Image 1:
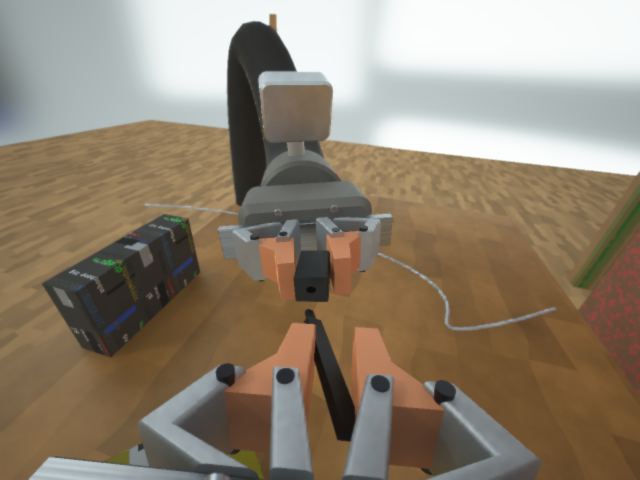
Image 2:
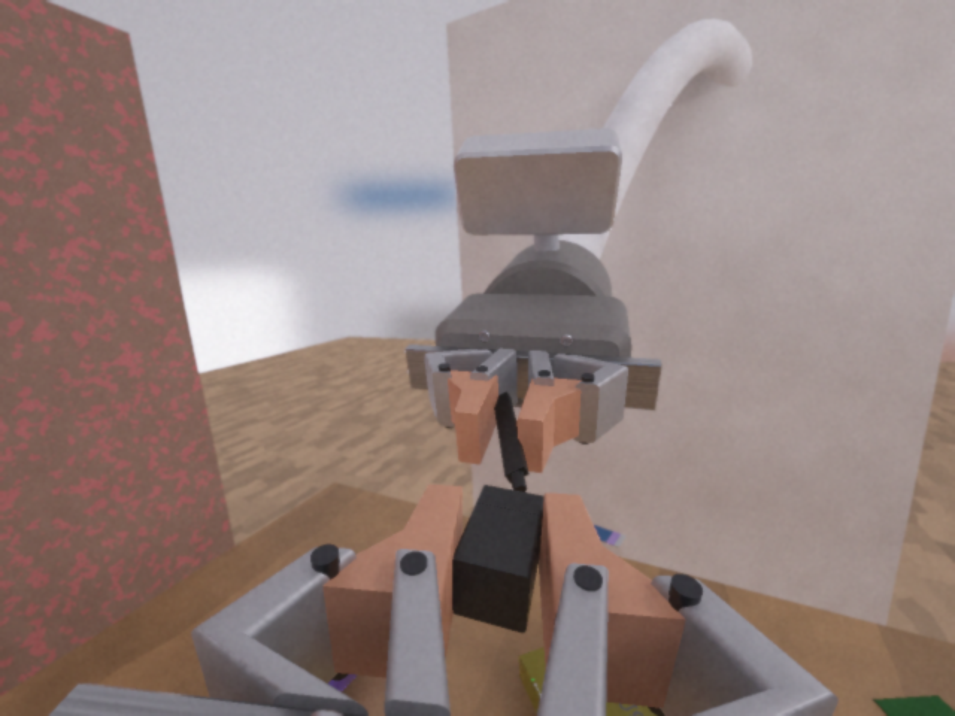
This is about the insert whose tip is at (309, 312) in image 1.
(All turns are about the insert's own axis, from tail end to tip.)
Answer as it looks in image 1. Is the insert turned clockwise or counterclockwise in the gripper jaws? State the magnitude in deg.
clockwise, 27.4°
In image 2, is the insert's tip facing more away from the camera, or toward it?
toward
